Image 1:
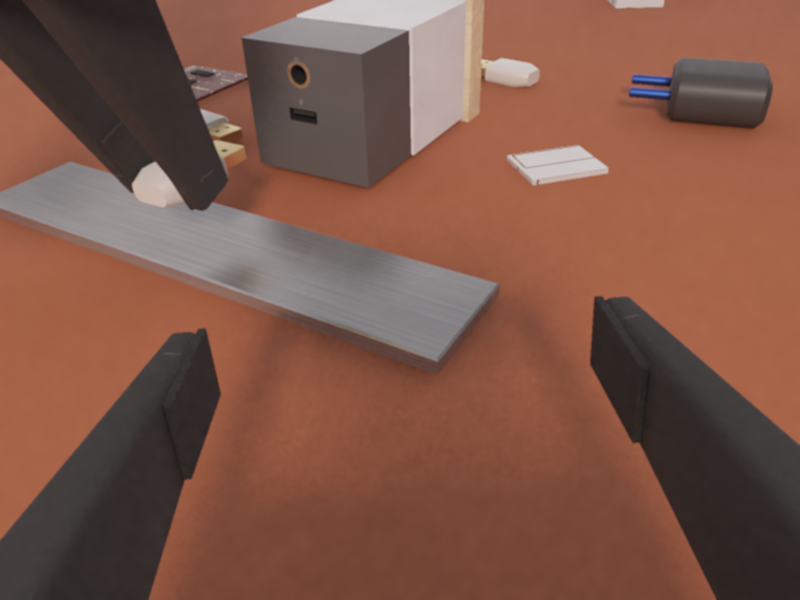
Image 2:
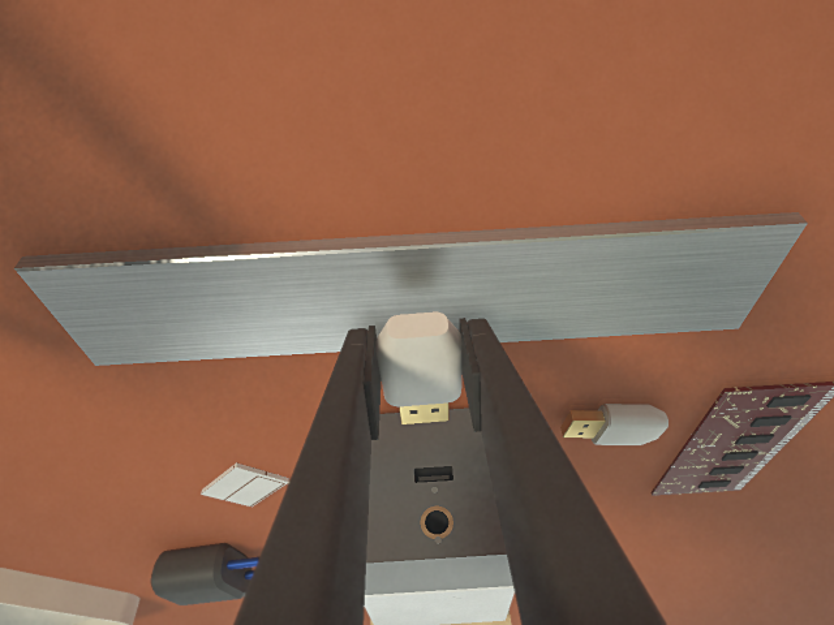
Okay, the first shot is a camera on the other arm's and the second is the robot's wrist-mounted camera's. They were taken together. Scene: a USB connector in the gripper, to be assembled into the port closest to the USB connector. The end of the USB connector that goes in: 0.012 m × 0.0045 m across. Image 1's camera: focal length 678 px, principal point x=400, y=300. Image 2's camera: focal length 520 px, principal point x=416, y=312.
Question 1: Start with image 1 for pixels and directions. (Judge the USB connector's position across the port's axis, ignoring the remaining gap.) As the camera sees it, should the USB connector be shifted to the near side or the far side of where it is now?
the far side
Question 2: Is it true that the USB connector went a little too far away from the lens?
No
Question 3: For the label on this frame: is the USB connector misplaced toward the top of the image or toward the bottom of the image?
Top
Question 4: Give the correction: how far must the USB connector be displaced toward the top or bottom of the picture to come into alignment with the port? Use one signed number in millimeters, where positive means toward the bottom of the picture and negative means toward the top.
+1.8 mm
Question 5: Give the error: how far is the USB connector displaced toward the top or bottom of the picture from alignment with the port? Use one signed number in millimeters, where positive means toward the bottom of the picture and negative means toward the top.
-1.8 mm
